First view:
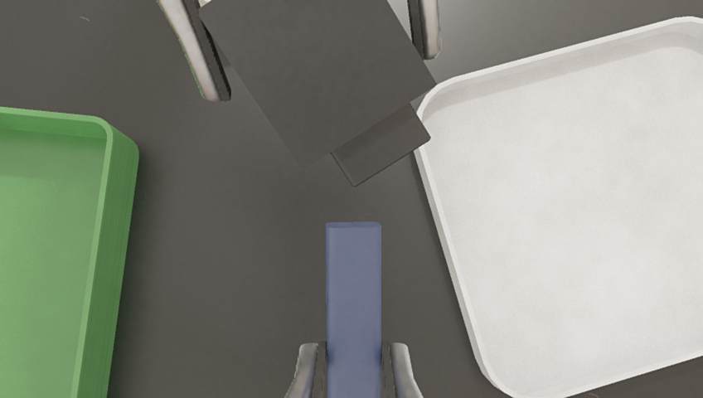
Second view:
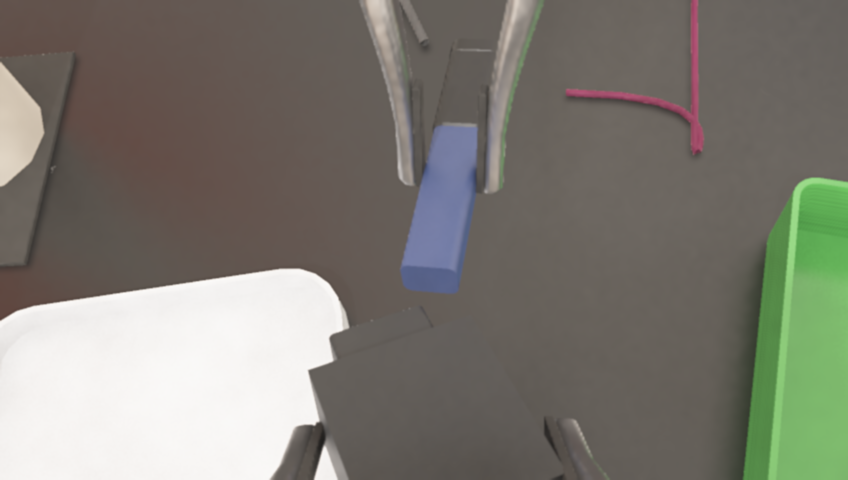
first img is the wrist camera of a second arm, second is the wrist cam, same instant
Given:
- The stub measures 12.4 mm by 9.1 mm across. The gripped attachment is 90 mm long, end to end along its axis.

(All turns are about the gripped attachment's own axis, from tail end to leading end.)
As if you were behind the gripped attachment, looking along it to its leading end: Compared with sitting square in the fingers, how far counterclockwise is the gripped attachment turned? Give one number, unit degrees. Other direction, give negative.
2
